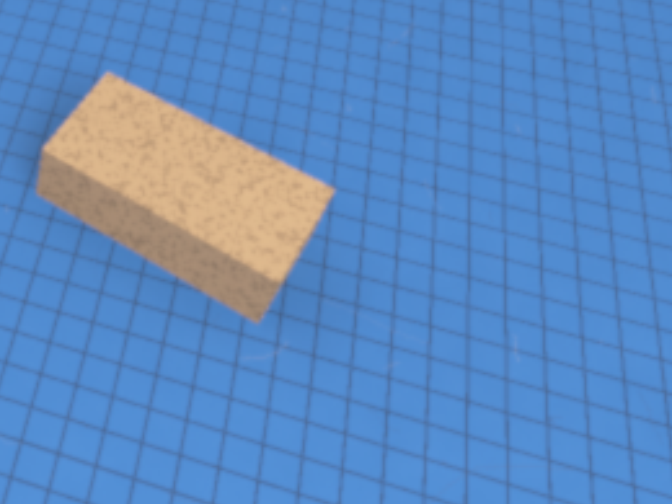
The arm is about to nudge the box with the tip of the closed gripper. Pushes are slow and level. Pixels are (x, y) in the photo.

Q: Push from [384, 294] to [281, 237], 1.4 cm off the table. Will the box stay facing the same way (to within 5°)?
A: Yes
